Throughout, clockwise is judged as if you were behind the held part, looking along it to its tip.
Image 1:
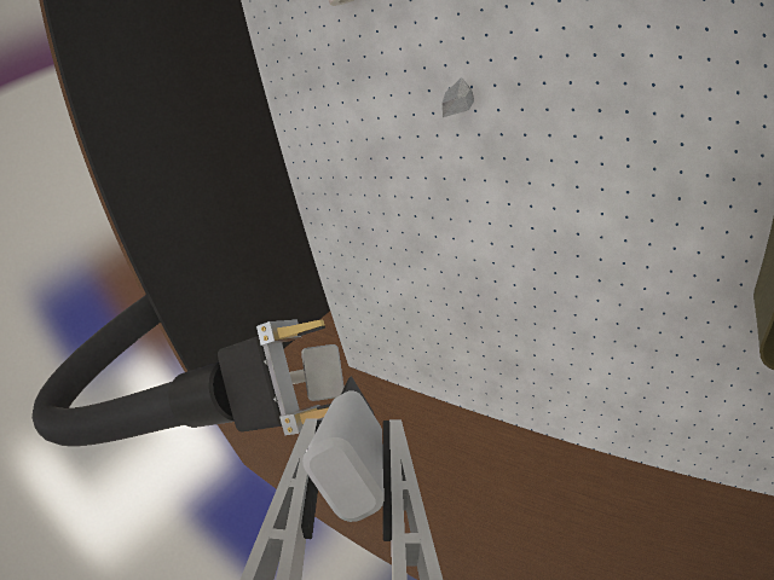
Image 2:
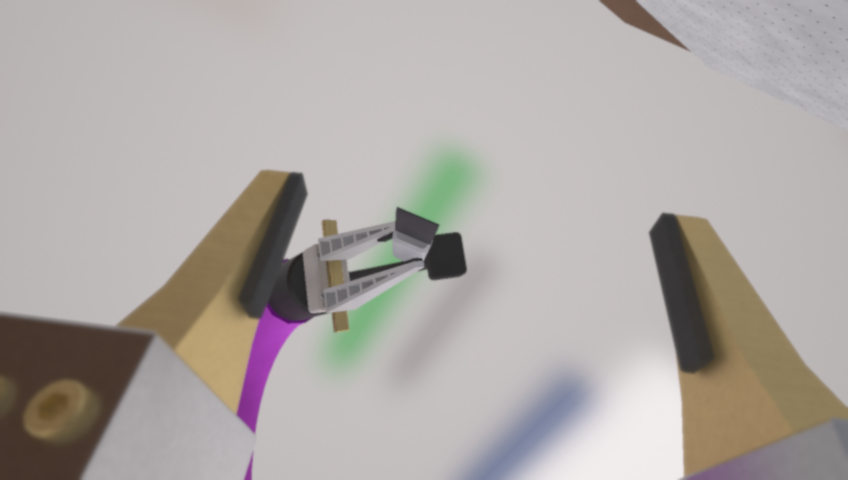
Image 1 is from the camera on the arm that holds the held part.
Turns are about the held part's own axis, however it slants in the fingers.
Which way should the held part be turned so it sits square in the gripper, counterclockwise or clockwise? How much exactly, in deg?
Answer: Clockwise, 31 degrees
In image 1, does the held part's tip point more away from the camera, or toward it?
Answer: Away
